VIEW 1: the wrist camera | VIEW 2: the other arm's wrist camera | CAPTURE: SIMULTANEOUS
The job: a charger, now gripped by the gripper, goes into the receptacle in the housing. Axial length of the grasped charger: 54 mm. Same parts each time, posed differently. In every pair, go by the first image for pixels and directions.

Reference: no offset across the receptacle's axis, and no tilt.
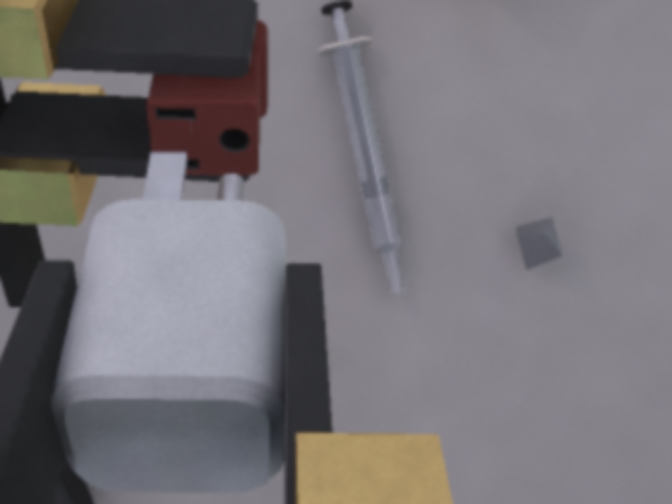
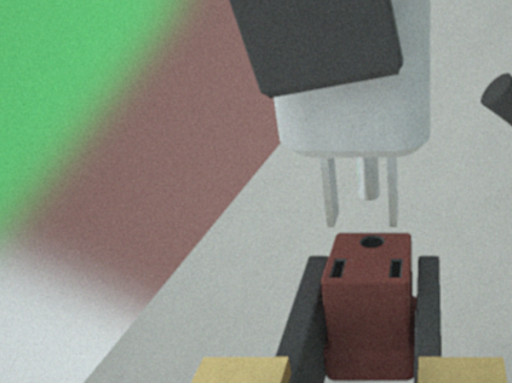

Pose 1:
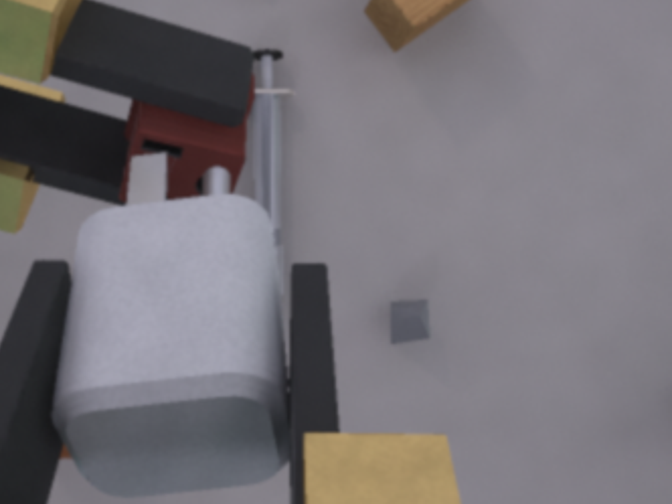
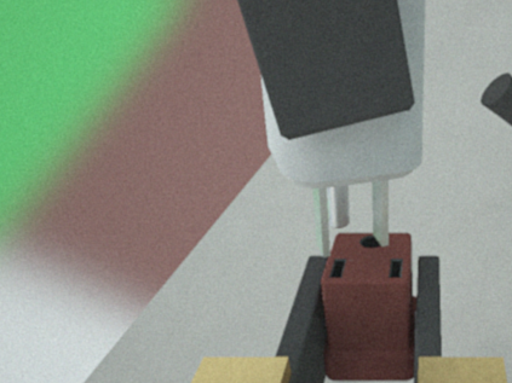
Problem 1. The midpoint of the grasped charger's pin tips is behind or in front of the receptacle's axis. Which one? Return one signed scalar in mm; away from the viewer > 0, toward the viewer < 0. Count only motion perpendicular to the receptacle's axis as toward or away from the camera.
-4.9
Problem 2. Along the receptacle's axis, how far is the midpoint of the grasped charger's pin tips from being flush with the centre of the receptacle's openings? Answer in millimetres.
5.3 mm

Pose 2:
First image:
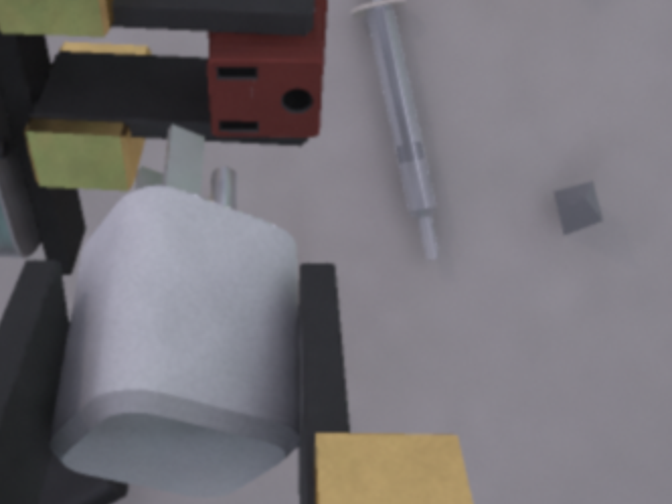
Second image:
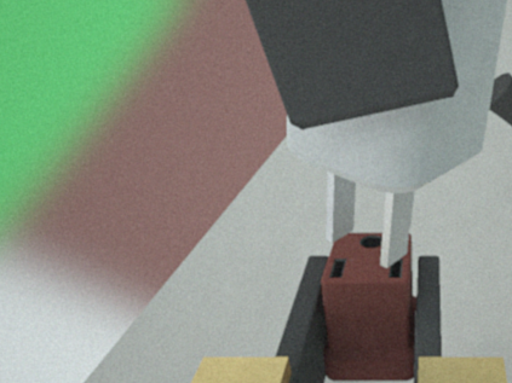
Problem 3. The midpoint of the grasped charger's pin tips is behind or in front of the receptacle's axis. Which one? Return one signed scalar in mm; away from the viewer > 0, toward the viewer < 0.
5.4
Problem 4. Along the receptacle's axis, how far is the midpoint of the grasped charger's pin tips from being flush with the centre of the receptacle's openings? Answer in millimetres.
12.2 mm

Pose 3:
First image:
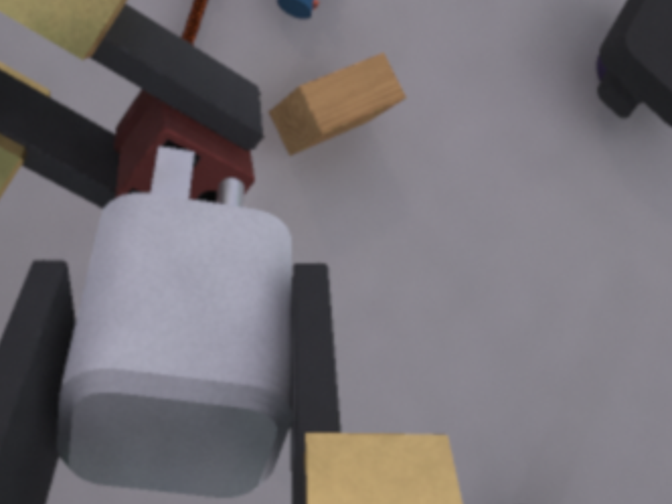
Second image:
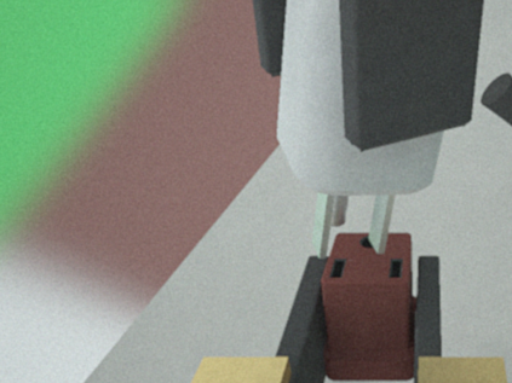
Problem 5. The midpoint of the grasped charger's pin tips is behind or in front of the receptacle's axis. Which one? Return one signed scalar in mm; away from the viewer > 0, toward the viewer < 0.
-5.2
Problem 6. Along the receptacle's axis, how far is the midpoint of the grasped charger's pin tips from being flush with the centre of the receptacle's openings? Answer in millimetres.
5.5 mm
